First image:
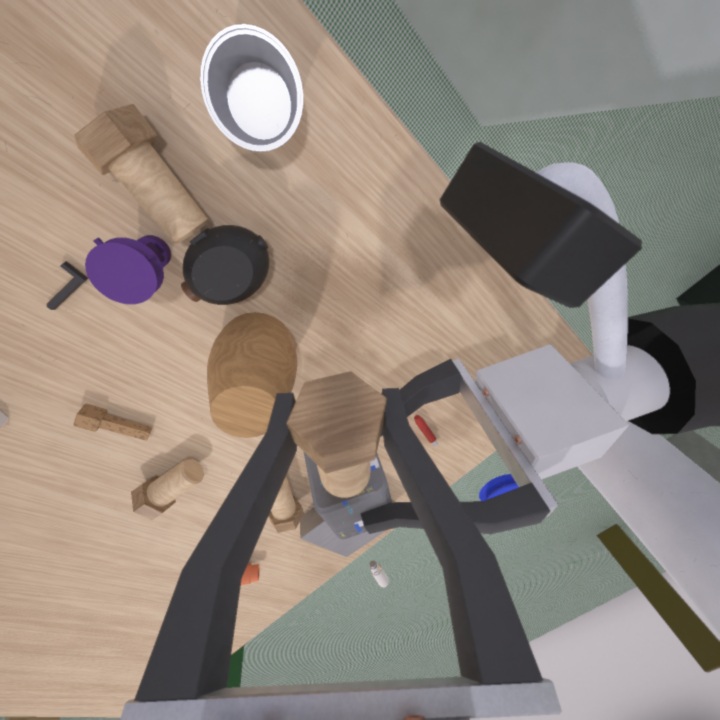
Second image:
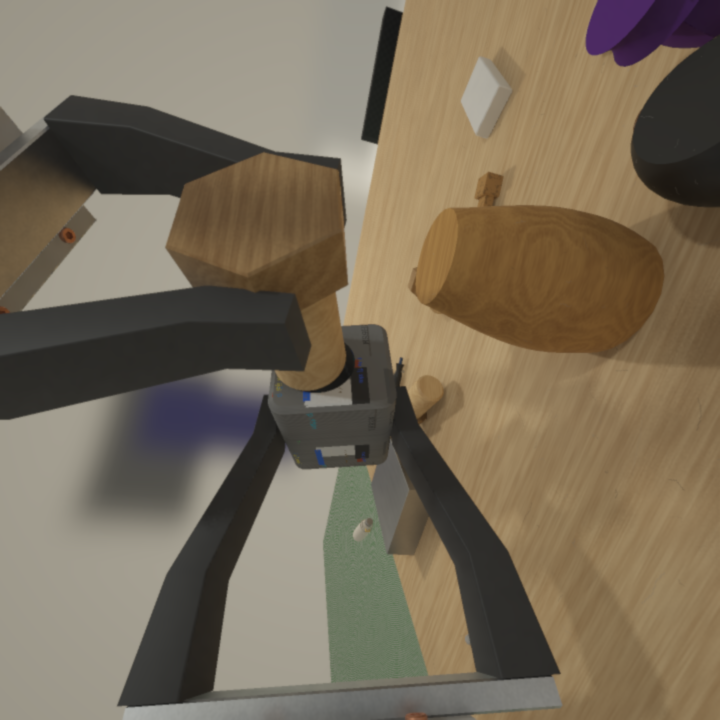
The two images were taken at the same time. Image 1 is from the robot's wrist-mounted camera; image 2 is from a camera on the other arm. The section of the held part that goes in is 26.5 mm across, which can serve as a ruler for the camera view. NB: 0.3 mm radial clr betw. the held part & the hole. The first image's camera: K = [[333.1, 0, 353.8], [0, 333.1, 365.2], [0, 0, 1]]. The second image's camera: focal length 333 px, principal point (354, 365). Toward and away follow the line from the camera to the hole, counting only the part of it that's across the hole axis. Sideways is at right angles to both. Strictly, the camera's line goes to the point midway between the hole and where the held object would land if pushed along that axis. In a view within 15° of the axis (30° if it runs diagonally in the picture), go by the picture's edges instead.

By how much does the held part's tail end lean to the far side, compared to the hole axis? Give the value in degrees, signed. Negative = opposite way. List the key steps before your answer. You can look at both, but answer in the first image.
Tip at (345, 473)
50 mm back along its center line: (339, 426)
If it were straight, that would be at (323, 426)
The difference has a component of 6.4 px to the near side
At about 2.04 px/mm, that's 6.4 / 2.04 = 3.1 mm
Its tail end leans asin(3.1 / 50) = 4° that way, so its tip points to the far side
Final answer: -4

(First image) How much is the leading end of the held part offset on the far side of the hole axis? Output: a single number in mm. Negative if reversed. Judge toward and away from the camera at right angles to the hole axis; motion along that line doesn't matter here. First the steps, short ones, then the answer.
The first image: tip at (345, 473), hole at (344, 469)
The second image: tip at (310, 360), hole at (319, 362)
Let g be the gap along the axis, d the offset away from the first image's camera, and s the offset to the right in the first image
s ≈ -0.3 mm
In the first image it looks -1.8 mm out along the axis: 0.42 g + 0.91 d = -1.8
In the second image it looks 1.4 mm out along the axis: 0.62 g + 0.01 d - 0.79 s = 1.4
Solving: g = 1.9 mm, d = -2.9 mm
Final answer: -2.9
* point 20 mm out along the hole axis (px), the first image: (337, 453)
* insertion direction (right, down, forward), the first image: [0.16, 0.63, 0.76]
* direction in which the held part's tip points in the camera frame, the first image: [0.03, 0.64, 0.77]
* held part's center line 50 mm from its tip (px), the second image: (274, 255)
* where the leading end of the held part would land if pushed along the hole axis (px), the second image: (311, 363)
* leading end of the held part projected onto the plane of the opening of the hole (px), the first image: (345, 474)

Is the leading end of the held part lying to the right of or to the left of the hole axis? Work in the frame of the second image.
left

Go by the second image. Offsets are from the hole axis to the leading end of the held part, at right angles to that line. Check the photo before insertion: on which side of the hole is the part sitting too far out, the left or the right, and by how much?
The left, 2.9 mm
